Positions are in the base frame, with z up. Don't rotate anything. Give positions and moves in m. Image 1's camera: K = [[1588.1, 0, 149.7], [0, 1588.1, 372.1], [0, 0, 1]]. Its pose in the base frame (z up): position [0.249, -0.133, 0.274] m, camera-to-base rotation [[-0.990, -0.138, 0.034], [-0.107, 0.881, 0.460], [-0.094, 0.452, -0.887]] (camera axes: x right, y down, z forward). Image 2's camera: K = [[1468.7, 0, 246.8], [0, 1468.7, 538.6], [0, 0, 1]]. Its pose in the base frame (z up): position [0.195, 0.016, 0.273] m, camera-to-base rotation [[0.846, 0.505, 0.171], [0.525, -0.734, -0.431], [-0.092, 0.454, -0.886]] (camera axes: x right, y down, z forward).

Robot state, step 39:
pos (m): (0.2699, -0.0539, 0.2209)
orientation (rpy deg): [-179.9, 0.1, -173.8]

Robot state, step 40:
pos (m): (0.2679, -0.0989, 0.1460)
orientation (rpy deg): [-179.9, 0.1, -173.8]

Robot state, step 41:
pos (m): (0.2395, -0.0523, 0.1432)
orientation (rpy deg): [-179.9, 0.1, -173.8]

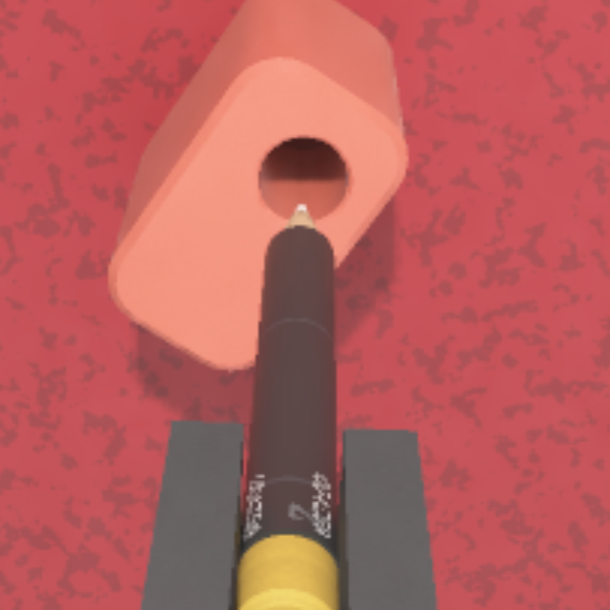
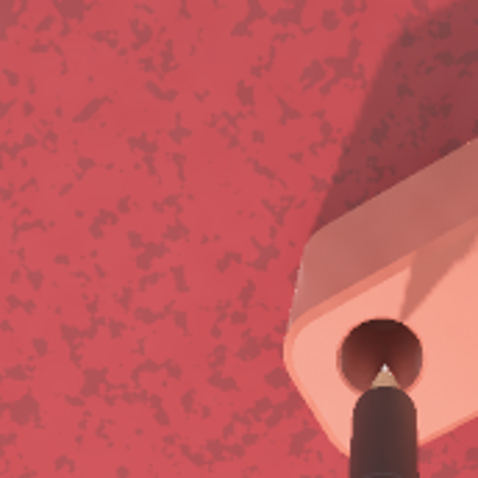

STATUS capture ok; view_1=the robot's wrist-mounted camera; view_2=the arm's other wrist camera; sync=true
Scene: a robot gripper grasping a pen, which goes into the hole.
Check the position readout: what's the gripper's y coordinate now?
-0.0523 m

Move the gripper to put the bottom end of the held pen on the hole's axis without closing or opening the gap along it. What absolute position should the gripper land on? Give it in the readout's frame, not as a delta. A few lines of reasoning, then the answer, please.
Now at (0.2395, -0.0523, 0.1432)
Move by (0.0000, -0.0013, 0.0000)
x: 0.2395 + 0.0000 = 0.2395
y: -0.0523 - 0.0013 = -0.0536
z: 0.1432 + 0.0000 = 0.1432
Answer: (0.2395, -0.0536, 0.1432)

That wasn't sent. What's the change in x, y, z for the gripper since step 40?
(-0.0284, 0.0466, -0.0028)
